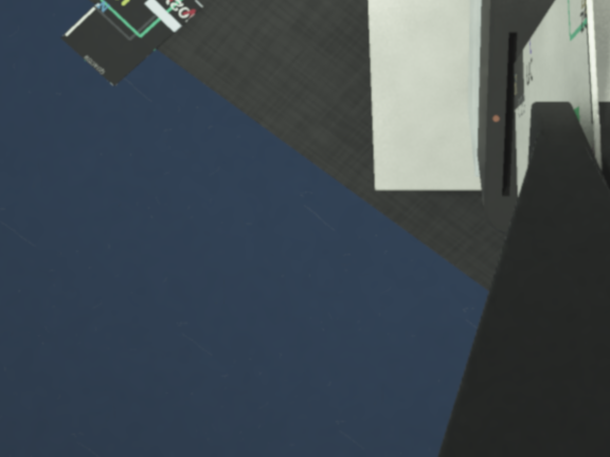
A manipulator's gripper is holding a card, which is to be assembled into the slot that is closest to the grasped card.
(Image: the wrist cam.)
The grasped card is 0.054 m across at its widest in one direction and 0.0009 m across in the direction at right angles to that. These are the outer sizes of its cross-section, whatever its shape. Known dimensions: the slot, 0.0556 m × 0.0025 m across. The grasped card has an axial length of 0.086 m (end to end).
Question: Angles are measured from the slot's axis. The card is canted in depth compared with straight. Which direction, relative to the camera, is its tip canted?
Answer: Away from the camera

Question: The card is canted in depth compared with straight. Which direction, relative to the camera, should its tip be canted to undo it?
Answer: Toward the camera

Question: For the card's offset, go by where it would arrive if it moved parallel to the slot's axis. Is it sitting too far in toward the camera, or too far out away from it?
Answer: Too far out away from it

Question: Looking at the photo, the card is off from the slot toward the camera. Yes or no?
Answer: No

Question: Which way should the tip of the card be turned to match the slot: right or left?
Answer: Right

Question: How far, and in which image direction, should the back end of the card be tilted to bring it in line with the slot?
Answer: 8° to the left
